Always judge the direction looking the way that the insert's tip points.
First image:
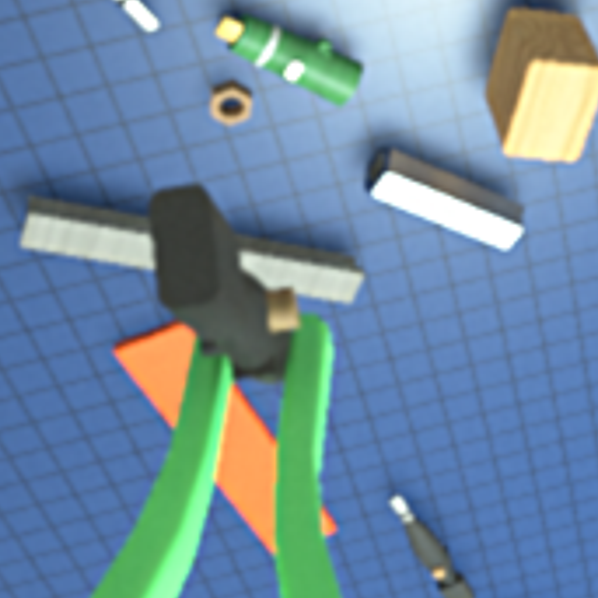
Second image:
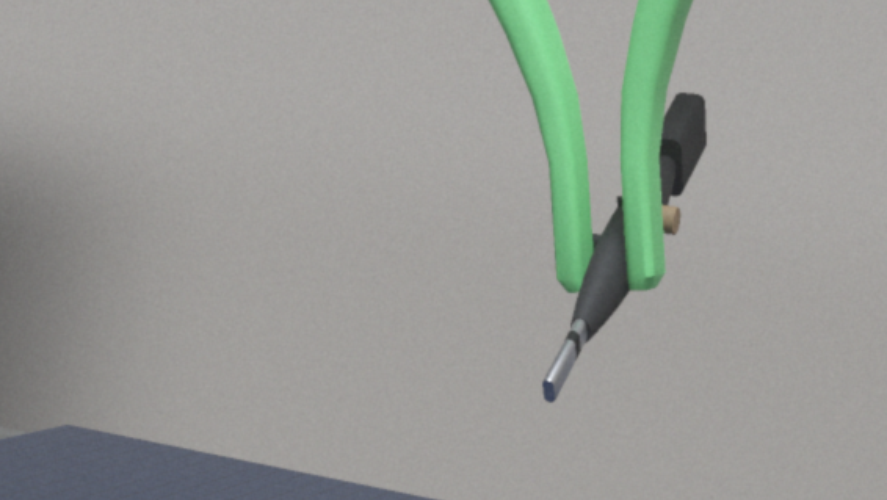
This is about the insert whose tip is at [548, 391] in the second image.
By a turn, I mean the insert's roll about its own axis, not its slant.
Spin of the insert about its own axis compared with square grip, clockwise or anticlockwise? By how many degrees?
10° anticlockwise
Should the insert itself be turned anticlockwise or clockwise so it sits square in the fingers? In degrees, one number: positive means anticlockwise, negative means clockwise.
-10
